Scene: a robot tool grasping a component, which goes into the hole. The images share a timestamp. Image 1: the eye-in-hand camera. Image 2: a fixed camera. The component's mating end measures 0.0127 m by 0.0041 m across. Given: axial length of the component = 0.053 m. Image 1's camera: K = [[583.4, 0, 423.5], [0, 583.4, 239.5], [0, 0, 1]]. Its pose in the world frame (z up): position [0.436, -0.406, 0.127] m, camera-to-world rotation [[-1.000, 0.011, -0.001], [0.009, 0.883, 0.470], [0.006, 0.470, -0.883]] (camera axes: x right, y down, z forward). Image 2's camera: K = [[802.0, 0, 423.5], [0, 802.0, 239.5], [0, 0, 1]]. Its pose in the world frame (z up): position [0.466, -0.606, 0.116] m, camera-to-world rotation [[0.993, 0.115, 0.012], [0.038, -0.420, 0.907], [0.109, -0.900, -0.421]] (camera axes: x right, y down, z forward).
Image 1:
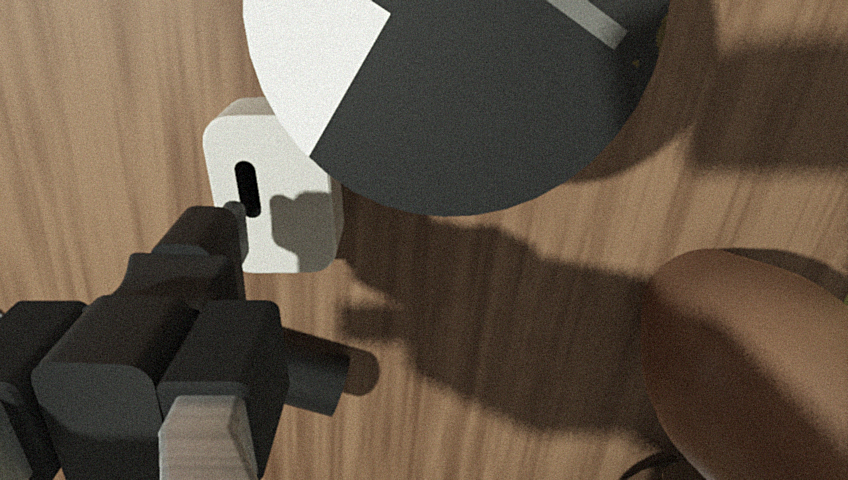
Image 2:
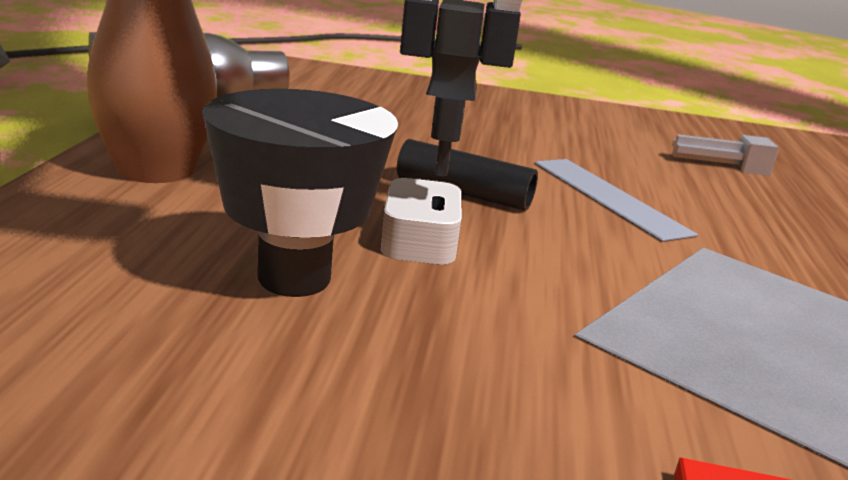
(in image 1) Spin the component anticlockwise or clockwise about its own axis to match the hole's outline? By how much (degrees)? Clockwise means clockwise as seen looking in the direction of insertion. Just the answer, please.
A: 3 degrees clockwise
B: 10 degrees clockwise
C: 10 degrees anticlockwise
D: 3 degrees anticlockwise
D
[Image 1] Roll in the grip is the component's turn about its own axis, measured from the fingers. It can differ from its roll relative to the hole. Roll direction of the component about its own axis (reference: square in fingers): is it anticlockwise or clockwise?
Clockwise
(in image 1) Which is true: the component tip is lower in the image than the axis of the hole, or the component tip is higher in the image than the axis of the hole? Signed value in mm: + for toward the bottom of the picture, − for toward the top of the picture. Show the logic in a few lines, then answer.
Tip at [237, 228], hole at [248, 190]
Gap along the axis ≈ 10.4 mm
Pushed straight in, it lands at [250, 206]
Its miss has a component of 16.5 px toward the bottom of the picture
Scale that way ≈ 4.42 px/mm
Offset = 16.5 / 4.42 = 3.7 mm
Final answer: 3.7
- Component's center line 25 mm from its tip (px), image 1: [193, 300]
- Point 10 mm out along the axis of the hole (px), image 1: [234, 210]
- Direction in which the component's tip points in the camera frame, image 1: [-0.01, -0.47, 0.88]
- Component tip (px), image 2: [442, 169]
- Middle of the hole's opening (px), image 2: [438, 203]
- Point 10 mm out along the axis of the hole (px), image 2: [441, 175]
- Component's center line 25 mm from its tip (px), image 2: [451, 96]
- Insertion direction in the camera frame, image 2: [-0.11, 0.90, 0.42]
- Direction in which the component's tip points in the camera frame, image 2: [-0.11, 0.90, 0.42]
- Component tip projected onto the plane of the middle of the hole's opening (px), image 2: [438, 198]
